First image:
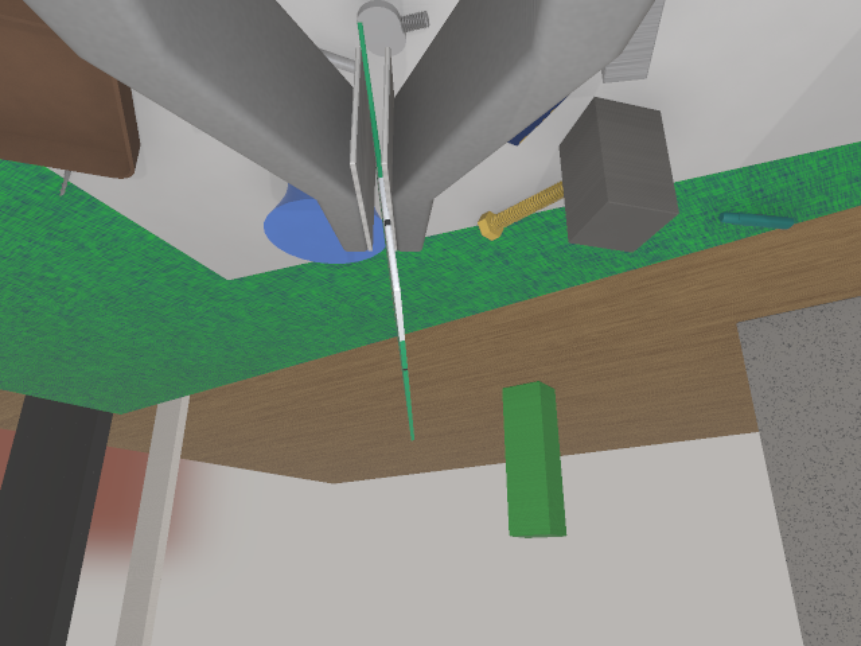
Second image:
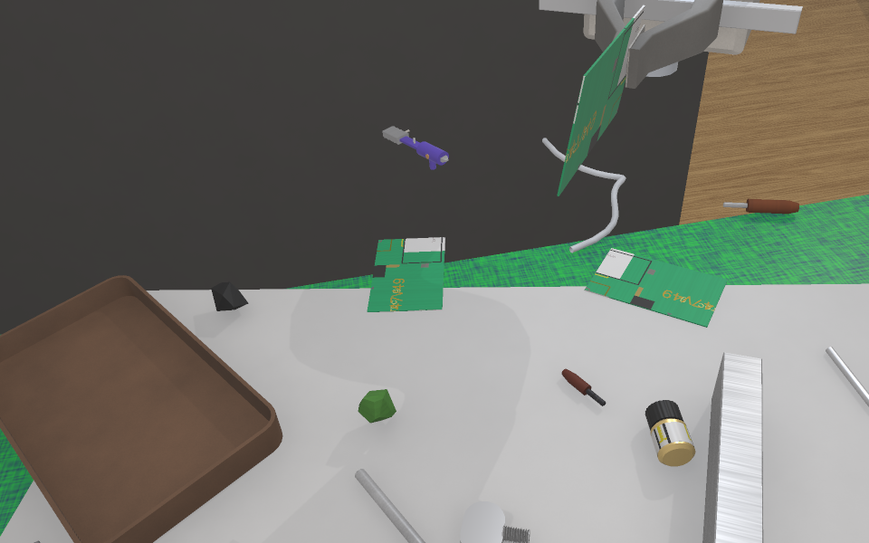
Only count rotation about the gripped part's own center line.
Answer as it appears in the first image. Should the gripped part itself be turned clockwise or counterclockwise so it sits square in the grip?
clockwise
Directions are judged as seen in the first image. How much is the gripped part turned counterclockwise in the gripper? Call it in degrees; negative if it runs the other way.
8
